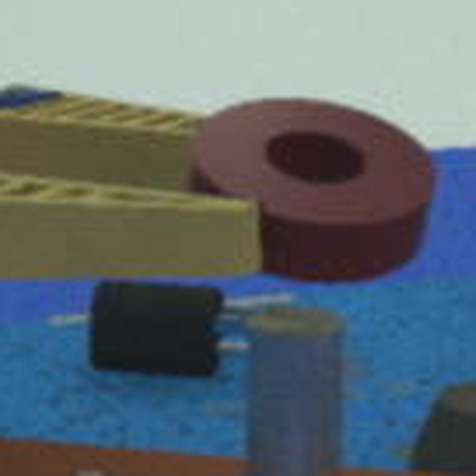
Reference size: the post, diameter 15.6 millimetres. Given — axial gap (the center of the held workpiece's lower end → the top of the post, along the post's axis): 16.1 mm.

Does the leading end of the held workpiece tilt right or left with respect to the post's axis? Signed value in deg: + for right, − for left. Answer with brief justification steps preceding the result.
Leading end at (305, 214)
10 mm back along its center line: (314, 160)
If it were straight, that would be at (307, 153)
The difference has a component of 7.3 px right
At about 6.38 px/mm, that's 7.3 / 6.38 = 1.1 mm
Its top leans asin(1.1 / 10) = 6° that way, so its leading end points left
Answer: -6

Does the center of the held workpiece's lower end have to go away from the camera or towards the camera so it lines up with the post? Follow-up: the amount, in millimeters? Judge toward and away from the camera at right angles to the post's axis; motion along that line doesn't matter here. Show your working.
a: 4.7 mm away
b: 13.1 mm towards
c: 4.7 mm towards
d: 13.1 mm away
Leading end at (305, 214), post at (296, 321)
Gap along the axis ≈ 16.1 mm
Pushed straight on, it lands at (302, 311)
Its miss has a component of 9.5 px away from the camera
Scale that way ≈ 2.03 px/mm
Offset = 9.5 / 2.03 = 4.7 mm
Answer: c

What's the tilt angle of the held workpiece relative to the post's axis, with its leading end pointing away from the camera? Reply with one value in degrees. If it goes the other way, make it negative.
17

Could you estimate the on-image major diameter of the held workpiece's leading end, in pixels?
241 px

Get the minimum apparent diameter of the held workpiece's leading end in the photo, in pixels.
127 px

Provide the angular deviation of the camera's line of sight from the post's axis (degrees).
71°

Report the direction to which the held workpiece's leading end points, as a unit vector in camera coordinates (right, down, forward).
[-0.14, 0.88, 0.46]

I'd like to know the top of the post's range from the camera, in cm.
23.7 cm
